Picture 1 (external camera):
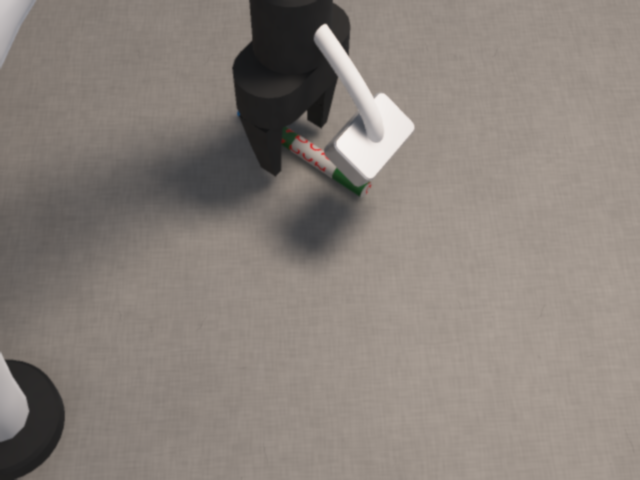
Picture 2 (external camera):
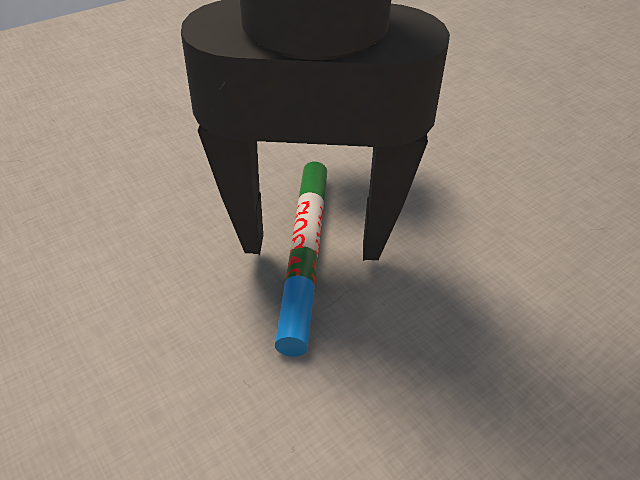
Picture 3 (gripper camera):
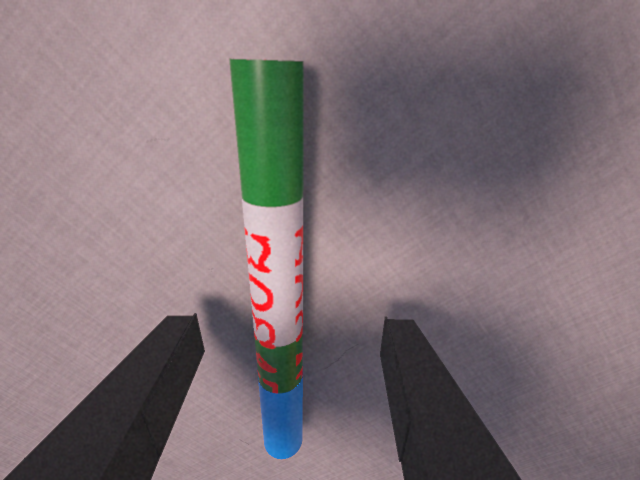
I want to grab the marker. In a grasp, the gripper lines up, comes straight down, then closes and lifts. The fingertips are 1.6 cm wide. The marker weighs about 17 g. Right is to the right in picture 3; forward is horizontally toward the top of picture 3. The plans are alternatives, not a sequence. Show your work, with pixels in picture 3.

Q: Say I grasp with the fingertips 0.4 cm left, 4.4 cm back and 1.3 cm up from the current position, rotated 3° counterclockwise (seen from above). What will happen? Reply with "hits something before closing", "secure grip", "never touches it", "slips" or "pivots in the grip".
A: Open fingertips: (200, 457) and (365, 455)
Their height above the table: 2.6 cm
Way in: clear.
Between the pads: nothing. They close 1.0 cm short of it.
Answer: never touches it

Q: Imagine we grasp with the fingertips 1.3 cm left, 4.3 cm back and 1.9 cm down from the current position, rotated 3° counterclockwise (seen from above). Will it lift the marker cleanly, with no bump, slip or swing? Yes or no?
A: Open fingertips: (203, 376) and (336, 374)
Their height above the table: -0.6 cm
Way in: a finger hits the table at (336, 373).
Answer: No
